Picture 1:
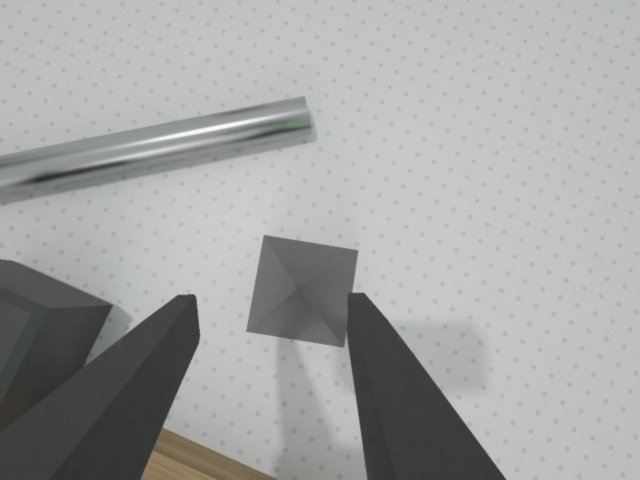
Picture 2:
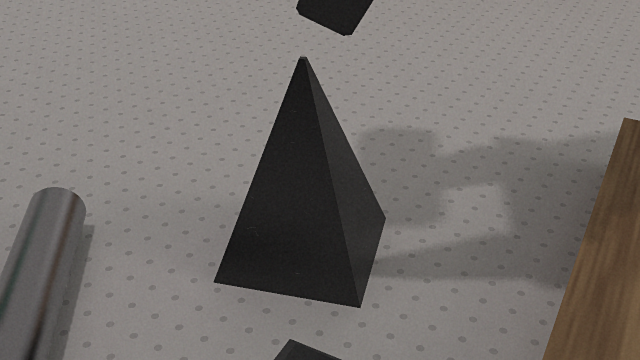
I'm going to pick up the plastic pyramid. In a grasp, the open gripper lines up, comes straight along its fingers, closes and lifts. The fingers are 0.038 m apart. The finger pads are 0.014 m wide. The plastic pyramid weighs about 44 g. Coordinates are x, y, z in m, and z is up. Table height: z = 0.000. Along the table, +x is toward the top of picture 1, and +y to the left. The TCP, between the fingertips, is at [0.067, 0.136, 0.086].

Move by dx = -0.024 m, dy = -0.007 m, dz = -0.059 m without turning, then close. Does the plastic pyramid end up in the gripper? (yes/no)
no

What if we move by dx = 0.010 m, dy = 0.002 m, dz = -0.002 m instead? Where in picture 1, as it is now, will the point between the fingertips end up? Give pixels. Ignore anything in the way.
[267, 277]

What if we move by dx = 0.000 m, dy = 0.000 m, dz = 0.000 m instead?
[272, 315]
